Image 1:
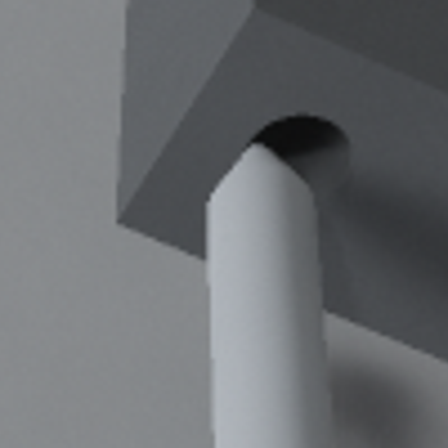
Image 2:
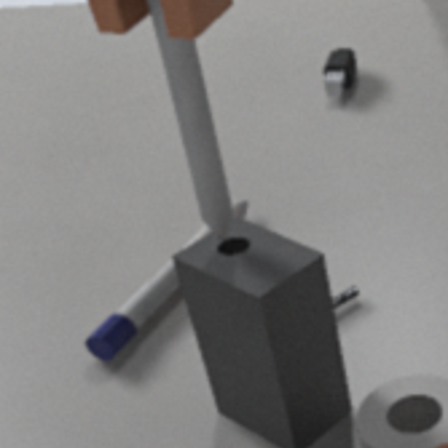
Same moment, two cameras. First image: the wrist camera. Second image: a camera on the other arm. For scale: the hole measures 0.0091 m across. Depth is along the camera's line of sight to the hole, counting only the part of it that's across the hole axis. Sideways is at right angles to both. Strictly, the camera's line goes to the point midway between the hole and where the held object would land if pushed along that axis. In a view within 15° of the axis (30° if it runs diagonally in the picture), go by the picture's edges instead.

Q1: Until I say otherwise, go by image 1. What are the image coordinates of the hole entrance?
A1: (297, 161)

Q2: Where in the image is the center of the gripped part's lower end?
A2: (257, 155)

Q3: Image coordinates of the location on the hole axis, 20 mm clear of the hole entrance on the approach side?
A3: (304, 309)

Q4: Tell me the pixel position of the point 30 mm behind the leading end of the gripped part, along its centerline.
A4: (271, 390)

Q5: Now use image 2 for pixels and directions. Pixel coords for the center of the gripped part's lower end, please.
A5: (223, 238)

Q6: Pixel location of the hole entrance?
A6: (233, 246)

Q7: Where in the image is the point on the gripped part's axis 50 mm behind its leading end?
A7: (183, 70)

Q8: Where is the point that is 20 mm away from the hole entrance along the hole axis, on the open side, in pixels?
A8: (218, 183)

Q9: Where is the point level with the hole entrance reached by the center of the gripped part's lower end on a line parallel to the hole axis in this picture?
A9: (224, 242)

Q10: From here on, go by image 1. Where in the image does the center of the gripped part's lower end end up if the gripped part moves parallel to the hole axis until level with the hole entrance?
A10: (257, 146)

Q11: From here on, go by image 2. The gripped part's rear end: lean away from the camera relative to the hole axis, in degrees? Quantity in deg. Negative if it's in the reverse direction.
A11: -1

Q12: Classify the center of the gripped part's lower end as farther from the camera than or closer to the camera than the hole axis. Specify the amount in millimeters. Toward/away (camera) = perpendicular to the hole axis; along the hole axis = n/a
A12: farther, 2.9 mm

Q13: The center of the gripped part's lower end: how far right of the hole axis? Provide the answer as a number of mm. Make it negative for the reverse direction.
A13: -2.3

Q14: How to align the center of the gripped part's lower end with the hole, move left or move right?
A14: right

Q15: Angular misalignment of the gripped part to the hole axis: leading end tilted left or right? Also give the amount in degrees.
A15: left, 1°

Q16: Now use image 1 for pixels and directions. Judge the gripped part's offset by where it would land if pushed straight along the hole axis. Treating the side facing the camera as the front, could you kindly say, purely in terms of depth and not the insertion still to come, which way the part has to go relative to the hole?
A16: Toward the back

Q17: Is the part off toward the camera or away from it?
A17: toward
